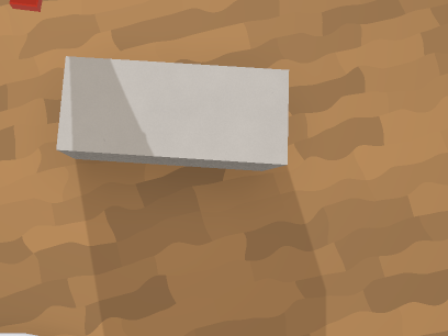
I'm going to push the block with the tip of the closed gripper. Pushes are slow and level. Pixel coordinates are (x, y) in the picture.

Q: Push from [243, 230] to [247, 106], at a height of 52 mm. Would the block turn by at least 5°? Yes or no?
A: Yes
